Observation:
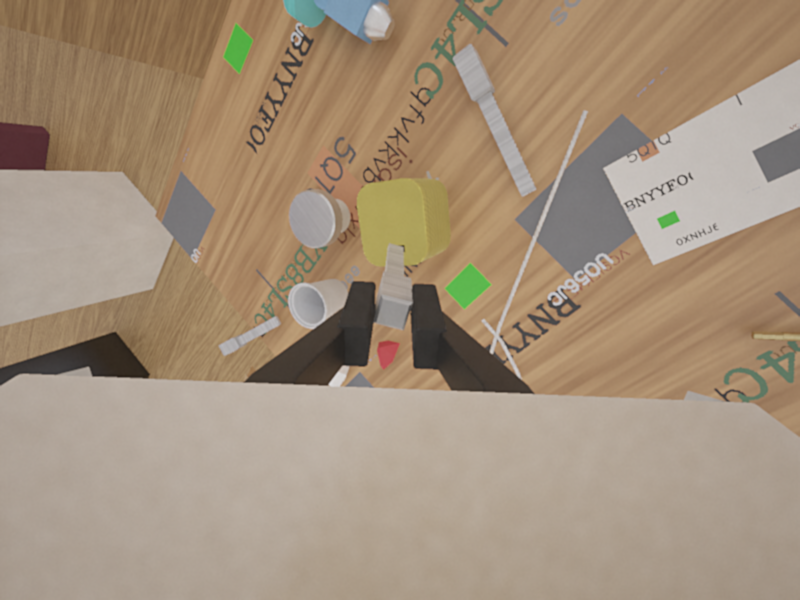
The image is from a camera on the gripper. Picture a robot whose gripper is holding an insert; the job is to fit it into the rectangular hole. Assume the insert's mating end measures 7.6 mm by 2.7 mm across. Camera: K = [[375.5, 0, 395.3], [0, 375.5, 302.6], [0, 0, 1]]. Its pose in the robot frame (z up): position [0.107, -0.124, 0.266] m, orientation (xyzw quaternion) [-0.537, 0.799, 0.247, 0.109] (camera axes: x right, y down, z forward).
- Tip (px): (395, 247)
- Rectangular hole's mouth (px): (397, 249)
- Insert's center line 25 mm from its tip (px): (394, 262)
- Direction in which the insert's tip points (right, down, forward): [0.01, -0.41, 0.91]
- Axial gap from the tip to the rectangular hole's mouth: 9 mm
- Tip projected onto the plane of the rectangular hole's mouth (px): (403, 244)
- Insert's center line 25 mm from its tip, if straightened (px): (371, 255)
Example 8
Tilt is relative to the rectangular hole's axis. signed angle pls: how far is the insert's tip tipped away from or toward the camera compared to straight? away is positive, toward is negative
+22°
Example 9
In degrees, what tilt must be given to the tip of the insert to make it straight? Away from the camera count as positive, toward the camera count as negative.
-22°
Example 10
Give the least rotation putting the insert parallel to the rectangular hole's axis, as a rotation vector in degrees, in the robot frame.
[-20, 17, 0]
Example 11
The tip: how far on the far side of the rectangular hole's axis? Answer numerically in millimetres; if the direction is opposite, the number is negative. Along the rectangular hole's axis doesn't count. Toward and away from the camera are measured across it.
-4
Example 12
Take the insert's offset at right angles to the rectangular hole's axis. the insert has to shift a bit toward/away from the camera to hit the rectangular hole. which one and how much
away, 4 mm
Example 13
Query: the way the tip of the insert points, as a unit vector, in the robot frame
[0.28, 0.34, -0.90]
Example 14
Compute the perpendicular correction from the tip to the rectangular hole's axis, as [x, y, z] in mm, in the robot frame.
[-0.8, 4.2, 0.0]
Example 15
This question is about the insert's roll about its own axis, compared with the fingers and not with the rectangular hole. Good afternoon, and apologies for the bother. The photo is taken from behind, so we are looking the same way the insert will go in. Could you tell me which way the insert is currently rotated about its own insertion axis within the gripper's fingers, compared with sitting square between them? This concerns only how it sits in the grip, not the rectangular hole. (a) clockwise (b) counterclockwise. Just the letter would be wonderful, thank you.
a
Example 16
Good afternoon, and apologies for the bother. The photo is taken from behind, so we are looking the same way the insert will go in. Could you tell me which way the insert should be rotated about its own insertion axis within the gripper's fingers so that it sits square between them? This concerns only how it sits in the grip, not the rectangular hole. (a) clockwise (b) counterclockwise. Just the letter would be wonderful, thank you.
b
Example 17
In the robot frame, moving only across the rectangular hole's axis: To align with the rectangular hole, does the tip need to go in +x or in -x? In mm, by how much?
1 mm -x
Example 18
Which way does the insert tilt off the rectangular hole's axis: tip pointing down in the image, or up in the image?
Up
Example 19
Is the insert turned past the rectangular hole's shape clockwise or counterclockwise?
clockwise
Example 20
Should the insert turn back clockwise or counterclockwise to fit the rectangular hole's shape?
counterclockwise
